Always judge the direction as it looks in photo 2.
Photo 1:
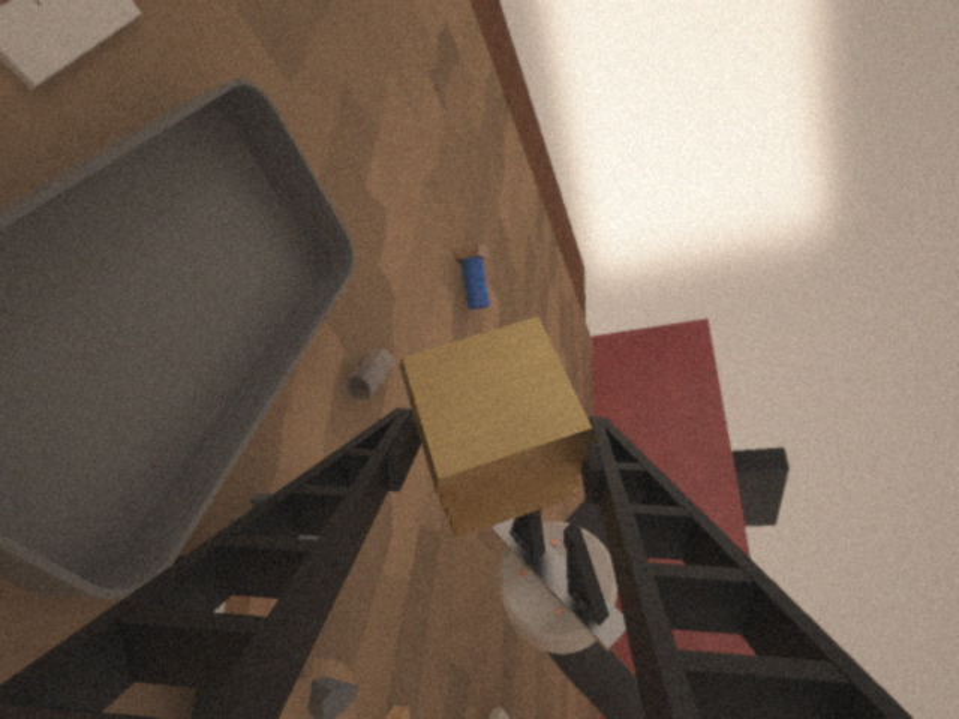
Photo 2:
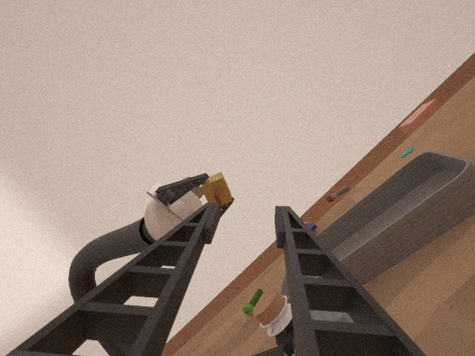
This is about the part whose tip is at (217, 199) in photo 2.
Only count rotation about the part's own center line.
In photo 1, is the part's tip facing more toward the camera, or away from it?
Away
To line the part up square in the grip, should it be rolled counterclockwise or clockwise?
Counterclockwise
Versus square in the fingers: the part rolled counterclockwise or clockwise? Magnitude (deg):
23 deg clockwise
